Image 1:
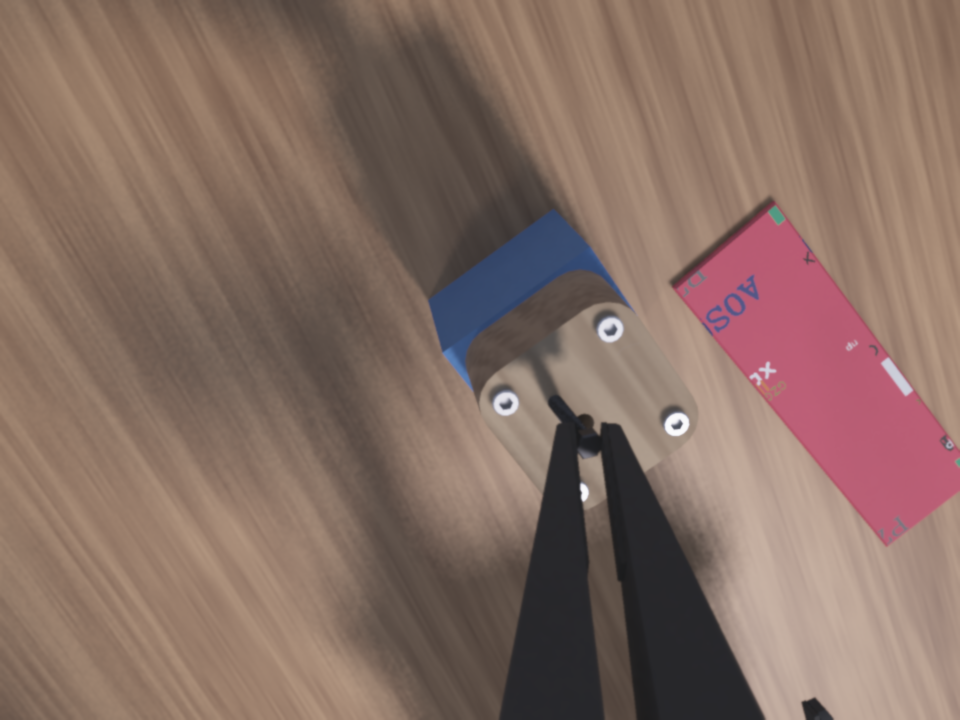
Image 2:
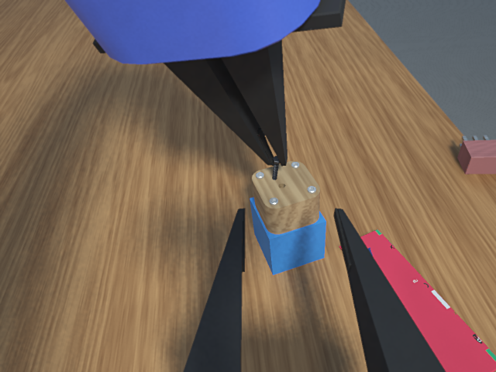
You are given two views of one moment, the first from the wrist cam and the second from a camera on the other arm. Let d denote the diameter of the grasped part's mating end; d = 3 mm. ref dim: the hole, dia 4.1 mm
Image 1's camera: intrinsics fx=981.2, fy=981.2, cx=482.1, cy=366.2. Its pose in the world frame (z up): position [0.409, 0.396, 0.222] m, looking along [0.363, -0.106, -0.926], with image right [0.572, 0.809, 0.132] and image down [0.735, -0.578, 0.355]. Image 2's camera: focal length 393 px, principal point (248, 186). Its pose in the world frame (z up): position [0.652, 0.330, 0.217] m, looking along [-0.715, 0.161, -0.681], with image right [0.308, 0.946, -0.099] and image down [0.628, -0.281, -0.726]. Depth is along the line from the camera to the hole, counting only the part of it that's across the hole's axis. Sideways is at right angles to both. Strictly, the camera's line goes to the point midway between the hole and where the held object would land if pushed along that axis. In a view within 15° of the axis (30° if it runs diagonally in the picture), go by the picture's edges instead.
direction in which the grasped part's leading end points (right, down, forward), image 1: [-0.29, -0.42, 0.86]
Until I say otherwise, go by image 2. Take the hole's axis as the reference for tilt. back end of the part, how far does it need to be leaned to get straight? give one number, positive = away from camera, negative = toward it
+7°
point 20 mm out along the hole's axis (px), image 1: (610, 472)
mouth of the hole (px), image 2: (281, 185)
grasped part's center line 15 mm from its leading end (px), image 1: (585, 441)
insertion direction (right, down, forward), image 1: [-0.13, -0.35, 0.93]
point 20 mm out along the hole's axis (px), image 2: (280, 159)
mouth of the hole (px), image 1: (583, 423)
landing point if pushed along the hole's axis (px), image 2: (274, 178)
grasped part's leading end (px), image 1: (554, 401)
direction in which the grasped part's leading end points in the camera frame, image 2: [-0.03, 0.64, 0.77]
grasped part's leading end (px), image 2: (274, 178)
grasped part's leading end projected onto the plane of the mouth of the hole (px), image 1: (554, 400)
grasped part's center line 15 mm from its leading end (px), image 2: (276, 161)
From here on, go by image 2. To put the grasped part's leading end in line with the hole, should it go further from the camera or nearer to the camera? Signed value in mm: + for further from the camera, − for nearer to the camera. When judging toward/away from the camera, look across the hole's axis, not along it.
-6.4
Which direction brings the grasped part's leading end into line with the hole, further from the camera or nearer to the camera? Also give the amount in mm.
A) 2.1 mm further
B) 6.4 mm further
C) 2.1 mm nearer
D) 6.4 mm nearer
D
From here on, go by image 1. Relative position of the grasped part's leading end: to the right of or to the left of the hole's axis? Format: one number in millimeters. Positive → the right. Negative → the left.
-2.8
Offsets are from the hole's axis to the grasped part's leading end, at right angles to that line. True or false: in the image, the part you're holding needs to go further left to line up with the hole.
False
